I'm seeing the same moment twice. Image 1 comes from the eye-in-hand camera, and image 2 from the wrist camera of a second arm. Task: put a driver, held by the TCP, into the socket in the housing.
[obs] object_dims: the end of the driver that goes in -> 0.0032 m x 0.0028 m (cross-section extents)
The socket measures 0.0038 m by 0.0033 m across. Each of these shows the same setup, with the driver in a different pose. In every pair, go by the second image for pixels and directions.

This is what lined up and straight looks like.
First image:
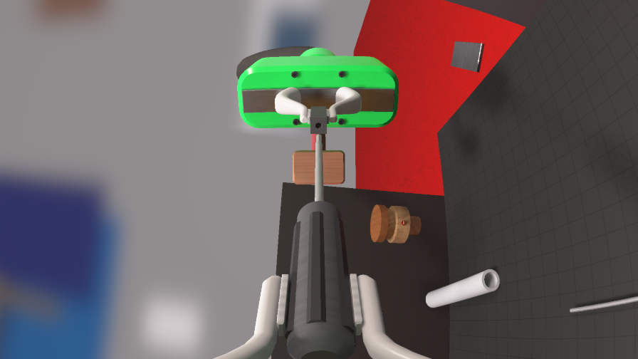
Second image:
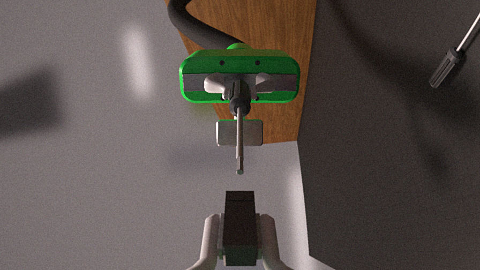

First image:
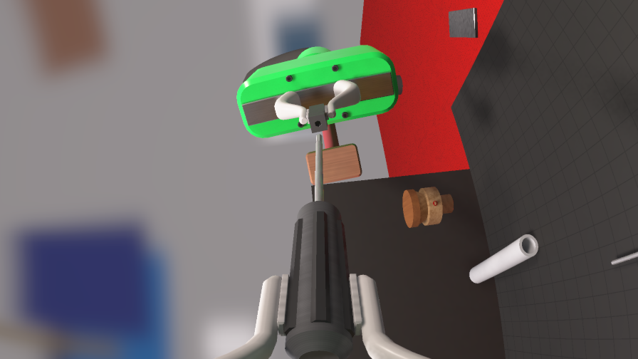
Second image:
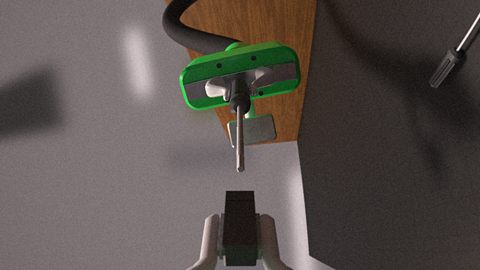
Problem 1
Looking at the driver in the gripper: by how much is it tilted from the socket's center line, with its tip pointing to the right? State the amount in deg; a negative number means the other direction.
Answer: 0
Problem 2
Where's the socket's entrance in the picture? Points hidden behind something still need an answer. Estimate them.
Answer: (239,201)
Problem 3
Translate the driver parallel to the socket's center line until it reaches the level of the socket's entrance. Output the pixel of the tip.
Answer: (240,199)
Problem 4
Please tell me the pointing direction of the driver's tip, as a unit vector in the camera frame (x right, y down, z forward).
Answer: [0.01, 0.44, -0.90]

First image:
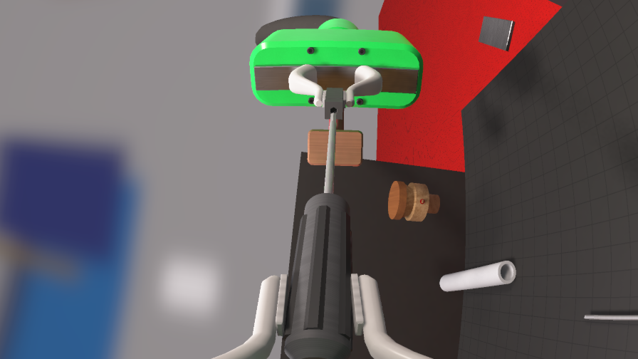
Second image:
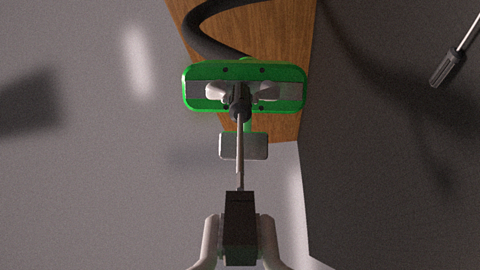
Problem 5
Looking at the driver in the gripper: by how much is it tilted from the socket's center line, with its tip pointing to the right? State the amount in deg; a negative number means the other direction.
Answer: 0
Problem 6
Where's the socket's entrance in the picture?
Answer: (239,201)
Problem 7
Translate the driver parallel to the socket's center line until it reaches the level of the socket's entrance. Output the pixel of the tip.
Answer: (240,201)
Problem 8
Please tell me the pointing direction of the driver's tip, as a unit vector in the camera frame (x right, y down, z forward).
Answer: [0.00, 0.45, -0.89]
